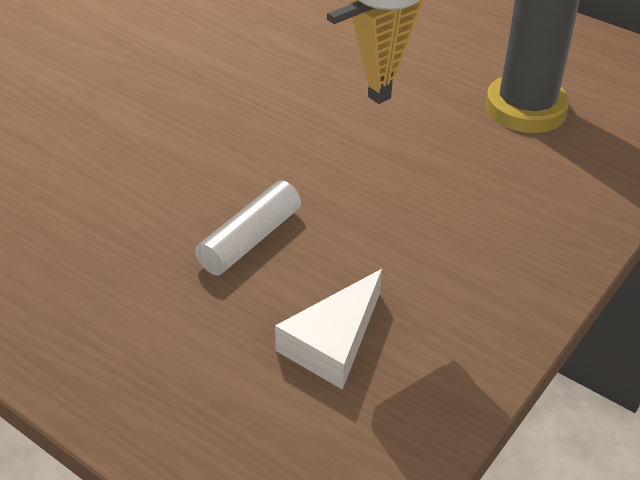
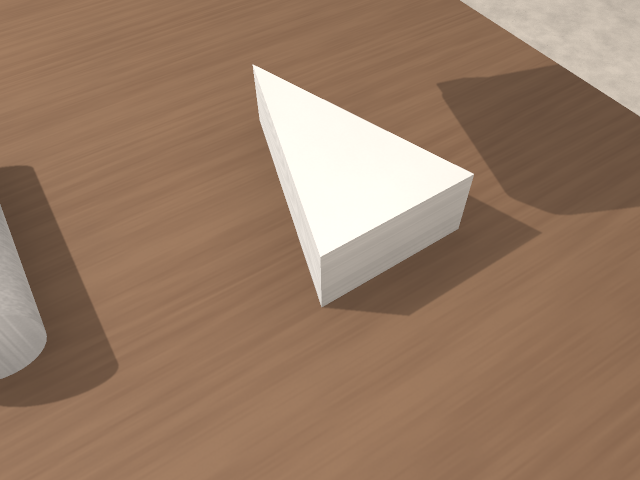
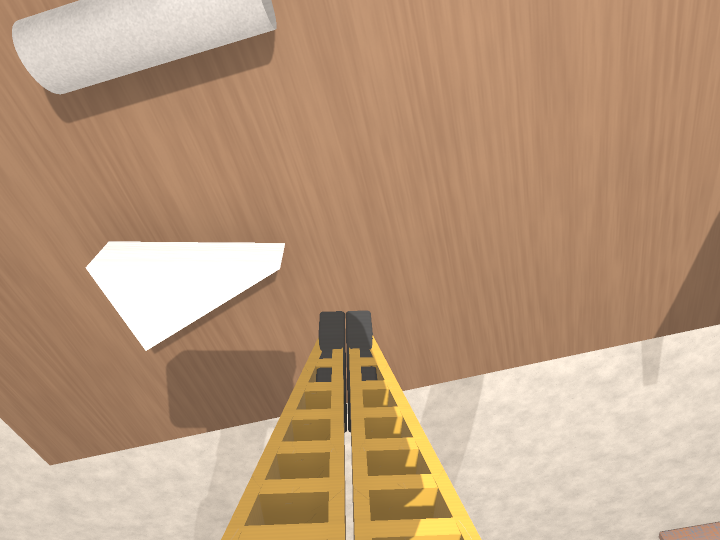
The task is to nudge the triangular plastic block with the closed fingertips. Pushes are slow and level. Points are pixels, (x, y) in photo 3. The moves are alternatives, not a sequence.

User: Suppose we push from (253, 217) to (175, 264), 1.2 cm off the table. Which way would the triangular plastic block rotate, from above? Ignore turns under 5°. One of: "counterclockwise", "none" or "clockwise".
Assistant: none

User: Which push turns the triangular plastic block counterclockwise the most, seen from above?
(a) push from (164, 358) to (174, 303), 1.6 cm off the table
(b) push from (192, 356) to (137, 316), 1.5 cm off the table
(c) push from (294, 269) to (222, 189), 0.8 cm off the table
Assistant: (c)

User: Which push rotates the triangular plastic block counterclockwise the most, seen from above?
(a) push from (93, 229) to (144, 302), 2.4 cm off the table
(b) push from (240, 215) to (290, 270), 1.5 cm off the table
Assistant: (a)
